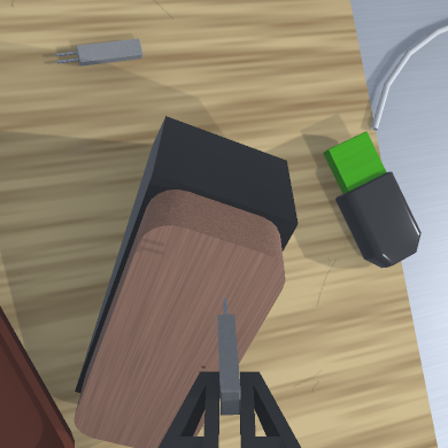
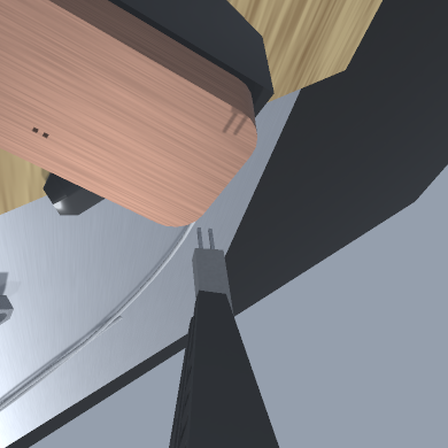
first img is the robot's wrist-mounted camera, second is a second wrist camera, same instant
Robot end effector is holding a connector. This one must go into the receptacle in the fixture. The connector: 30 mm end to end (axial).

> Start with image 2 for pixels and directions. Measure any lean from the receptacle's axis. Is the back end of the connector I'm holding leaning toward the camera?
No.

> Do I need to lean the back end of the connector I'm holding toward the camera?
Yes.

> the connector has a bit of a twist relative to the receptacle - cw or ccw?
ccw

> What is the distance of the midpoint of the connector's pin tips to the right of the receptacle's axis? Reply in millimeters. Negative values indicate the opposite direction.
40.3

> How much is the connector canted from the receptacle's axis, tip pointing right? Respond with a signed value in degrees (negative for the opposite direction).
-6

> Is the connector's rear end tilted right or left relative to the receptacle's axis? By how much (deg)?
right, 6°

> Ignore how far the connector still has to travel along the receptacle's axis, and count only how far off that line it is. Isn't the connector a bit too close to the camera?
No

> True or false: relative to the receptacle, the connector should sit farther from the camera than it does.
False
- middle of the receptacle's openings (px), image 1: (201, 370)
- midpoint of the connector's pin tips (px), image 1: (225, 304)
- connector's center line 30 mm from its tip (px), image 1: (230, 402)
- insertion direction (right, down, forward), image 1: [0.00, -0.58, 0.81]
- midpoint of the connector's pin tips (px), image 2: (204, 229)
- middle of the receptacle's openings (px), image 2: (40, 132)
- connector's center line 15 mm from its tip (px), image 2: (210, 280)
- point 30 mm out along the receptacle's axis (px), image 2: (2, 214)
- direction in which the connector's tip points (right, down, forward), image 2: [-0.09, -0.63, 0.77]
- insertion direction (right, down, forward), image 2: [0.00, -0.58, 0.81]
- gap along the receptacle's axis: 17.2 mm
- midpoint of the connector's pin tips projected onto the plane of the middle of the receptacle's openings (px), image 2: (204, 183)
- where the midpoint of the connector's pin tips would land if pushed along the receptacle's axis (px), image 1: (225, 258)

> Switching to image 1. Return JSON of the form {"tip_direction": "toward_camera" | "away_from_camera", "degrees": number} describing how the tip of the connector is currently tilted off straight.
{"tip_direction": "away_from_camera", "degrees": 6}

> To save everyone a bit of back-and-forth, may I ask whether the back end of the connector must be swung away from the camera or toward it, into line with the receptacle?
Away
